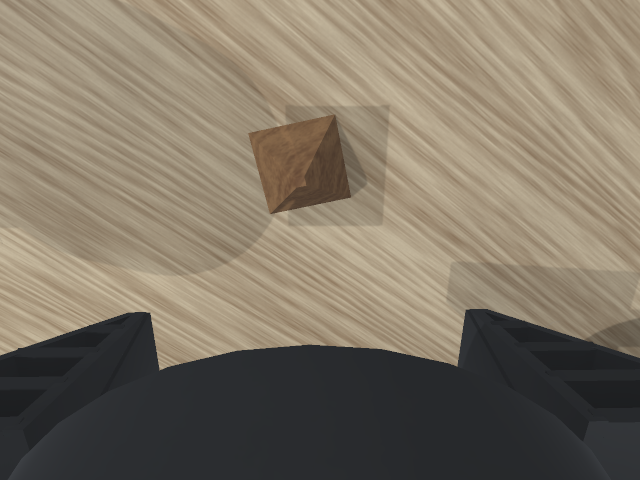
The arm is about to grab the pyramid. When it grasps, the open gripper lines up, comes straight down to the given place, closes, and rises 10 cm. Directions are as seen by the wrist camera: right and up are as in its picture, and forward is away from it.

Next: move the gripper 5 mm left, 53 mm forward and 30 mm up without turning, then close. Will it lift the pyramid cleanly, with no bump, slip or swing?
No.

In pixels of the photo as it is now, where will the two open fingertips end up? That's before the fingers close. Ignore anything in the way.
[195, 212] and [397, 211]

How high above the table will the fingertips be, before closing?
11 mm
